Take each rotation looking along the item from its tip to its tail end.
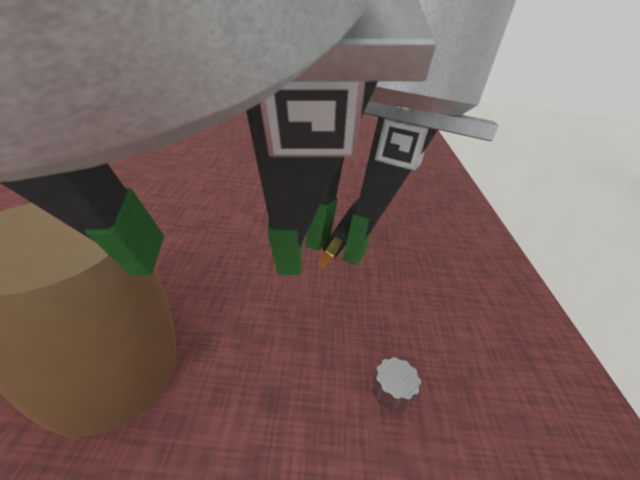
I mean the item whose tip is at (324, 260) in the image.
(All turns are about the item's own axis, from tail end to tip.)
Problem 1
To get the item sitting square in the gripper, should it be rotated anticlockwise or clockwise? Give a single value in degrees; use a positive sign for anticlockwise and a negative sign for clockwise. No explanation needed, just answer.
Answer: 21
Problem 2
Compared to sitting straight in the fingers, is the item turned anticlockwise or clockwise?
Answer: Clockwise
